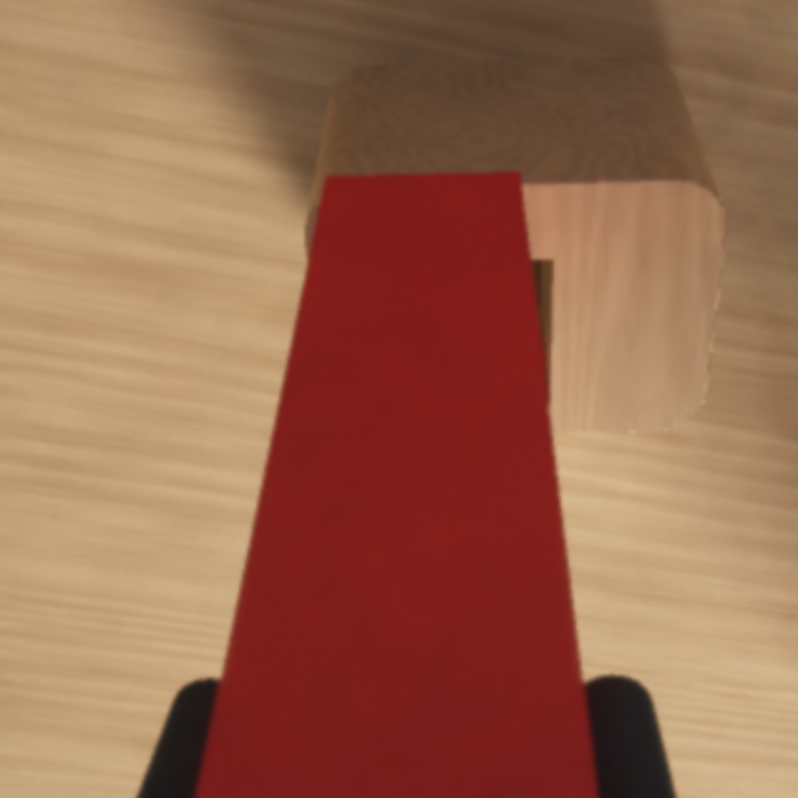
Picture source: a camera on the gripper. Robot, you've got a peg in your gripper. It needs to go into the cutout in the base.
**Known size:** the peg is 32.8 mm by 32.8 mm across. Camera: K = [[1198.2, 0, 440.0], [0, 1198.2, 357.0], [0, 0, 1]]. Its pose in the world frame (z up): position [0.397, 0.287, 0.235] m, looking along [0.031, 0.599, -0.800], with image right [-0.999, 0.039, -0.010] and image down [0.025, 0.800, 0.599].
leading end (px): (426, 259)
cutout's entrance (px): (462, 337)
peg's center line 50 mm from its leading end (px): (420, 427)
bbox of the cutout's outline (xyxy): [365, 258, 553, 409]
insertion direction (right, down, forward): [0.01, -0.60, 0.80]
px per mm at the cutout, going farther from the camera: 4.3
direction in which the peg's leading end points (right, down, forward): [0.01, -0.54, 0.84]
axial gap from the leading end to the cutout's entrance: 3.3 mm
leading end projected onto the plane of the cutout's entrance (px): (426, 249)
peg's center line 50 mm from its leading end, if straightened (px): (419, 447)
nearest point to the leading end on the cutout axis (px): (462, 347)
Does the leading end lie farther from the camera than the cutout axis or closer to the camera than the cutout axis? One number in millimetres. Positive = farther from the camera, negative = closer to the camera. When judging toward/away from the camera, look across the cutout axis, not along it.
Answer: -19.1
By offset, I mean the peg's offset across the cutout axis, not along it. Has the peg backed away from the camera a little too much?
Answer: No
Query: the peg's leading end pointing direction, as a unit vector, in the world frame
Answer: [0.01, 0.07, -1.00]
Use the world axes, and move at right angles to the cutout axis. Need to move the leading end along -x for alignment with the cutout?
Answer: yes
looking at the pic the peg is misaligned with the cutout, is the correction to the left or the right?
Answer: to the right
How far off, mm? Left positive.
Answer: 6.7 mm
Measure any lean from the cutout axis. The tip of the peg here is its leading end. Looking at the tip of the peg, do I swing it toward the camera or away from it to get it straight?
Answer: Toward
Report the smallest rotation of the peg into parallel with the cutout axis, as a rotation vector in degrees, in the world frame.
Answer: [-4, 0, 0]
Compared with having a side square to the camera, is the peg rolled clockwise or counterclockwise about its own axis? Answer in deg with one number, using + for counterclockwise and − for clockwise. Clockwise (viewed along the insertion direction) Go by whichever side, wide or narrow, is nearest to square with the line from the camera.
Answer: 4
